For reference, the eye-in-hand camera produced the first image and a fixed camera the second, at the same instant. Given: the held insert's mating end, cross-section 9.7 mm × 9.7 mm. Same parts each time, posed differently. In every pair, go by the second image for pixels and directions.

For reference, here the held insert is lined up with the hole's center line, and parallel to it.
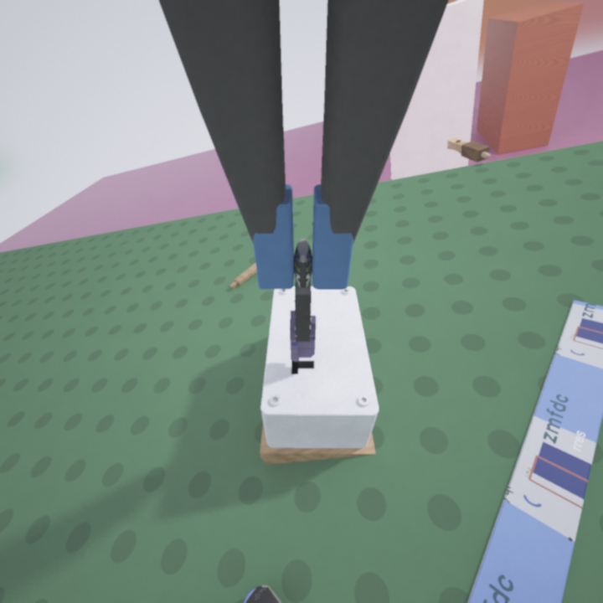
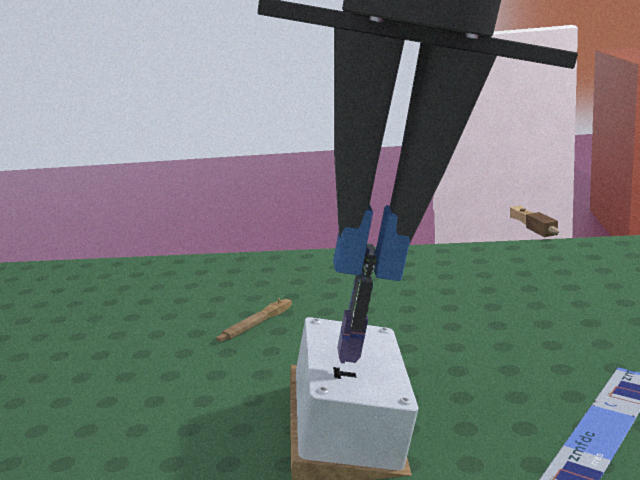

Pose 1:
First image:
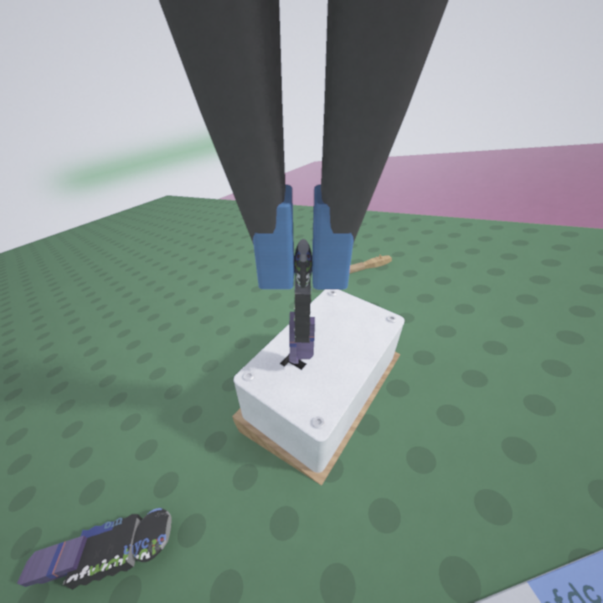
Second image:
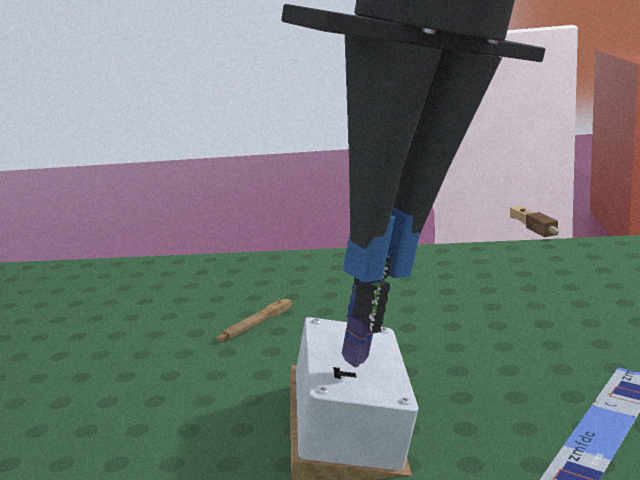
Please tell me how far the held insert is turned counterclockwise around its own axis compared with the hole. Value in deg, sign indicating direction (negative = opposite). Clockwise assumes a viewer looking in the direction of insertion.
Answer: 35
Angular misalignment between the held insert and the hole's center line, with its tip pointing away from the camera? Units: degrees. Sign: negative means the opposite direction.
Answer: -1
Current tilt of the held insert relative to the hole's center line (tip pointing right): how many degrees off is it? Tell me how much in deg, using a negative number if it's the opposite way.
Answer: 0
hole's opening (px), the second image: [345, 373]

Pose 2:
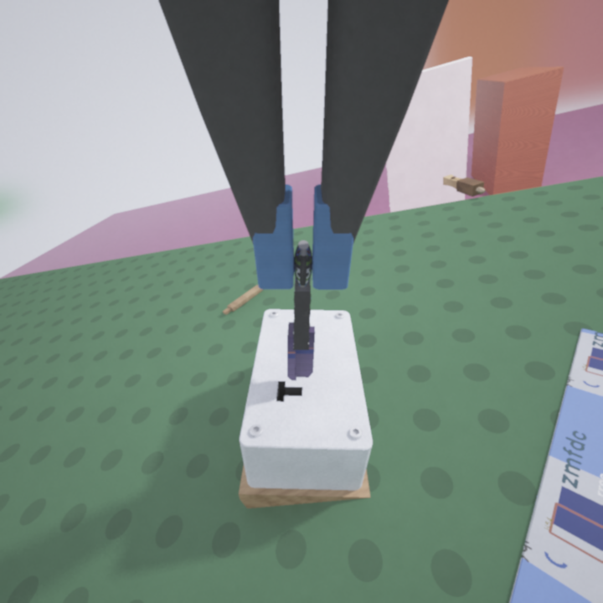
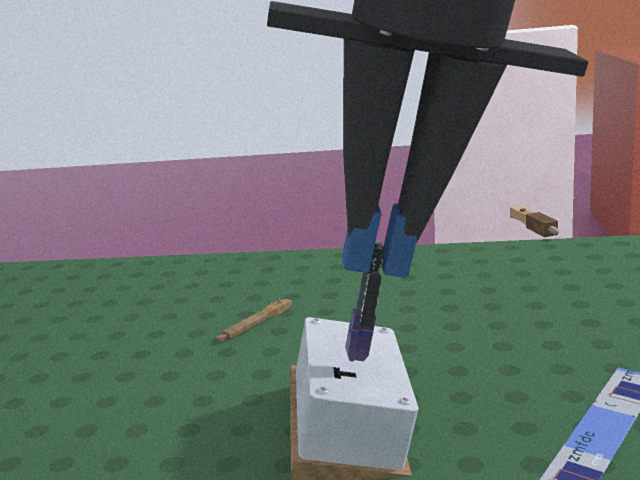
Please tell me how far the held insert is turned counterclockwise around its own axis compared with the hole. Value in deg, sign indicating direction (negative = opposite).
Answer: 1
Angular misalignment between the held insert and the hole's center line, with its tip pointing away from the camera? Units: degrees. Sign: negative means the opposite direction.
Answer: -7
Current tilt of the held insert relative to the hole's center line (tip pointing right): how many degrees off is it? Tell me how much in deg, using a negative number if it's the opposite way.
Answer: 1
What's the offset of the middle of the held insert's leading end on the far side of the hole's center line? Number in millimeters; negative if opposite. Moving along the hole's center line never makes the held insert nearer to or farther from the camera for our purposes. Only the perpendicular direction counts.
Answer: 3.9
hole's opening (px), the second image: [345, 373]

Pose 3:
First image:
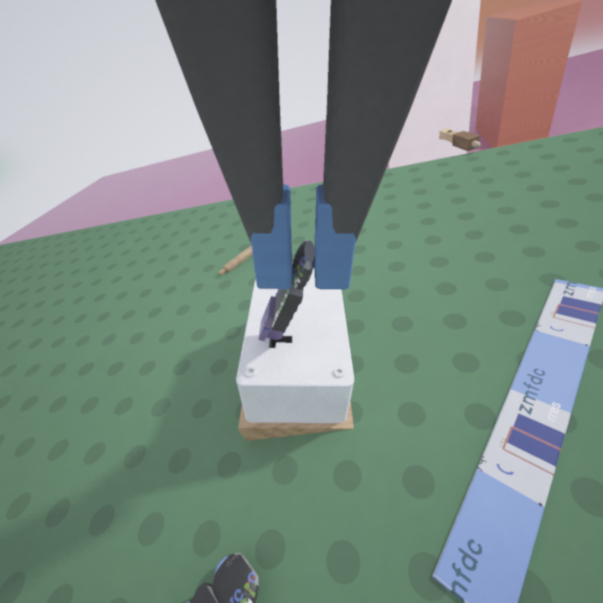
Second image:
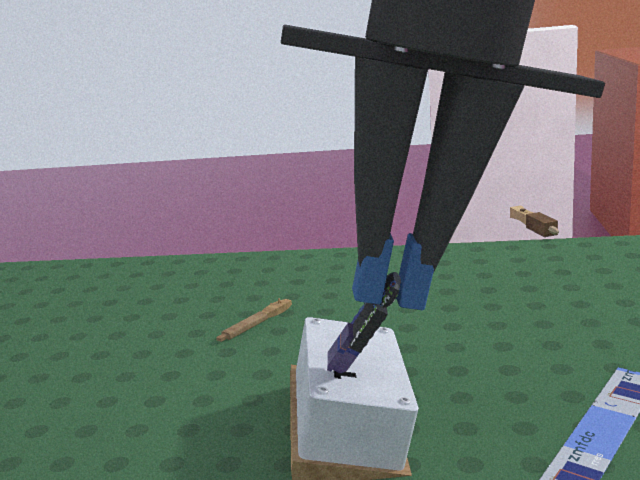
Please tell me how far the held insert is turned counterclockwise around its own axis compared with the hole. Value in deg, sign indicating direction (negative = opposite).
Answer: 0
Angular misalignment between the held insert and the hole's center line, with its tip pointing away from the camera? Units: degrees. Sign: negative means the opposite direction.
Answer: 8
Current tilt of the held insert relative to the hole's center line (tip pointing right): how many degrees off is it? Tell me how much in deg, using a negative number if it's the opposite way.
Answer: -20
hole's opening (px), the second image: [345, 373]

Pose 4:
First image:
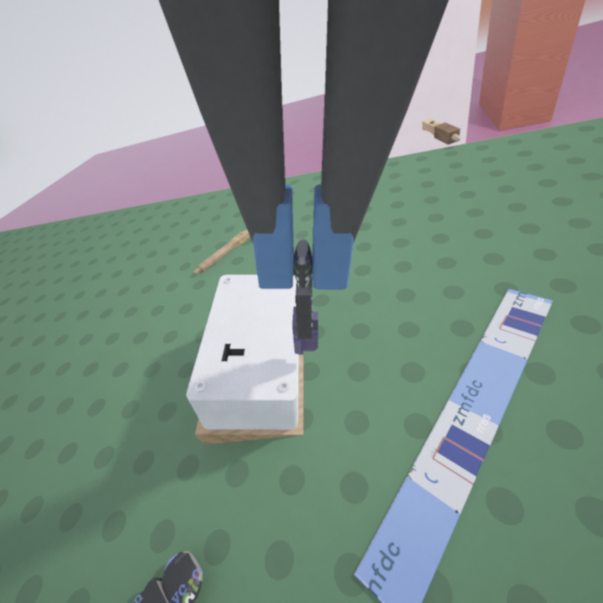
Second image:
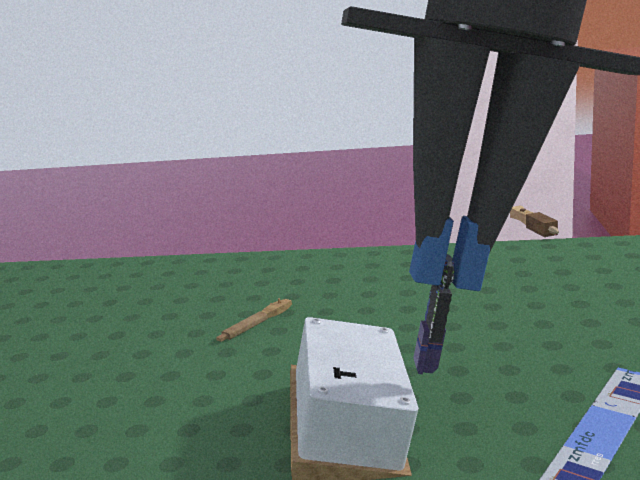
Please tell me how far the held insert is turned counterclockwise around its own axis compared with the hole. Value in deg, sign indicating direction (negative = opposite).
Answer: -2
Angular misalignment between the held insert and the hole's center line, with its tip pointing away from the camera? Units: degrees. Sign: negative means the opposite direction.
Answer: 1
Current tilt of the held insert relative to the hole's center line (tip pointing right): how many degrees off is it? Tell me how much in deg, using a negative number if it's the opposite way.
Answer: 2
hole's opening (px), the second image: [345, 373]
